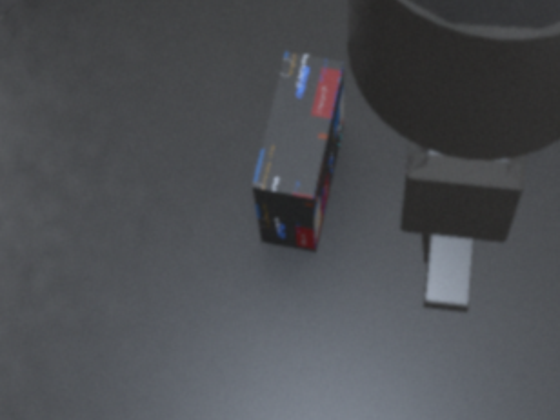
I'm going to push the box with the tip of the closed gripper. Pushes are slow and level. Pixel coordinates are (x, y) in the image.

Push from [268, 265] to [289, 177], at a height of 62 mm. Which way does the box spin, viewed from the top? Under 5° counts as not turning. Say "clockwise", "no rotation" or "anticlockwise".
no rotation

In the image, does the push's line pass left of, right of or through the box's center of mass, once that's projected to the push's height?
Through it

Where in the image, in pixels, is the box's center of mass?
[301, 154]

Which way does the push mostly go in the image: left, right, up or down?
up
